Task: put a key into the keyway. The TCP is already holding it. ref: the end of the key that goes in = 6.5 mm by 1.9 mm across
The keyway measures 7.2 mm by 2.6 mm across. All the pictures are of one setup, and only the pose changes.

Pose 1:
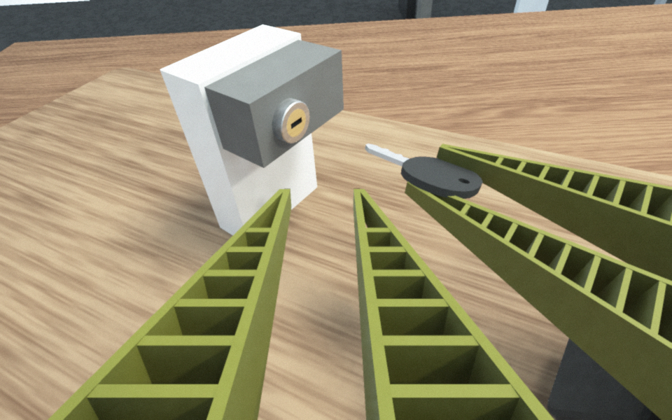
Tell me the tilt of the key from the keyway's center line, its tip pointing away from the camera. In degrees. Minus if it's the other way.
1
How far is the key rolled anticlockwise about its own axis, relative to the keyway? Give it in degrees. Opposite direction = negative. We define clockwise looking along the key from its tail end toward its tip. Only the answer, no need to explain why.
-18
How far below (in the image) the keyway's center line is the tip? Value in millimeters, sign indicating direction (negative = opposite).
-1.2
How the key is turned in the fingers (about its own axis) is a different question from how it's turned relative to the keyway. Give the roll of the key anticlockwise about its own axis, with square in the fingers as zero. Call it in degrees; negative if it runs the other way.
-18
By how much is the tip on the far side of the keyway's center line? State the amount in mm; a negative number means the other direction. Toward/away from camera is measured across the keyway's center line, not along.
1.3
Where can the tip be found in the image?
[366, 146]
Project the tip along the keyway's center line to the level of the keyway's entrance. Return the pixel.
[299, 121]
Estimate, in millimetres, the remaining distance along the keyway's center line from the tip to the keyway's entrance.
35.6 mm

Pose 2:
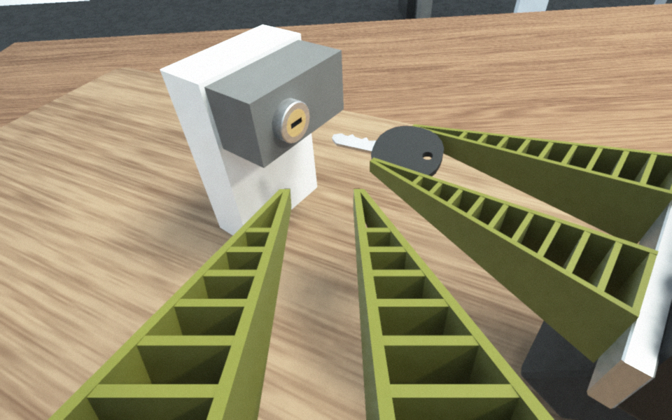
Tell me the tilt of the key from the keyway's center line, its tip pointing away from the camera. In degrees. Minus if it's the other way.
-9
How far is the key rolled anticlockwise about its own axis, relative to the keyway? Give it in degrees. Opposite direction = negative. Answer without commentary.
14
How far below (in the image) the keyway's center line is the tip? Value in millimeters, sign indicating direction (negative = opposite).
0.3
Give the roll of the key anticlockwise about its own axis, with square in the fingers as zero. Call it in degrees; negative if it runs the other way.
14
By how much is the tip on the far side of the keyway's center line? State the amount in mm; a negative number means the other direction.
4.1
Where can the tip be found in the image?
[333, 137]
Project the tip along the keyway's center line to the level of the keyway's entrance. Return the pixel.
[301, 125]
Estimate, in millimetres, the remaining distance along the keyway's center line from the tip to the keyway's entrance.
17.9 mm

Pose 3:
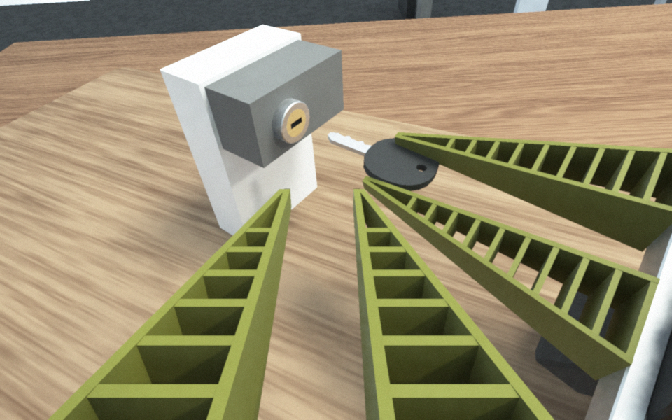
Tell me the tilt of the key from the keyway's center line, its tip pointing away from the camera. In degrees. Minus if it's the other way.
-7
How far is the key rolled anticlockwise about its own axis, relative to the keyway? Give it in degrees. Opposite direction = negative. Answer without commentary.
-1
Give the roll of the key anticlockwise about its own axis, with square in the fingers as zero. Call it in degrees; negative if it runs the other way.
-18
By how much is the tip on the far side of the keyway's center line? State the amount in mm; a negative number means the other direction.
-1.4
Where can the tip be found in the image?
[329, 135]
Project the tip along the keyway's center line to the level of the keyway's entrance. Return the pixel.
[294, 122]
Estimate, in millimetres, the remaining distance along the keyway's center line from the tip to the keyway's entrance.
19.0 mm

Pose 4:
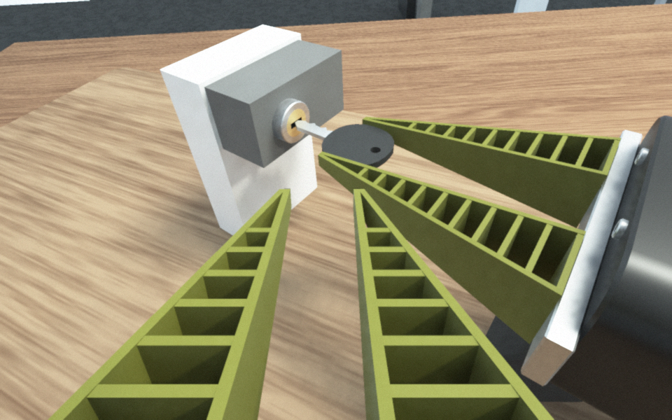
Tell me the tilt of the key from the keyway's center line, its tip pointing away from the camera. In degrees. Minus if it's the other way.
0
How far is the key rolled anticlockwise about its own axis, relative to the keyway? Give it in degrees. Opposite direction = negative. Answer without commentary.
0
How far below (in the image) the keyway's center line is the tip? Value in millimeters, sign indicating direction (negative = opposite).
0.0
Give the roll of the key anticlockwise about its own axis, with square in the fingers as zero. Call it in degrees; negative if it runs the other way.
0
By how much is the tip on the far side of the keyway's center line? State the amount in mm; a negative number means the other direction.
0.0
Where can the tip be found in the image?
[296, 123]
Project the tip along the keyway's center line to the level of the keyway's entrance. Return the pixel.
[296, 123]
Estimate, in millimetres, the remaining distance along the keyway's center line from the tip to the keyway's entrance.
0.1 mm
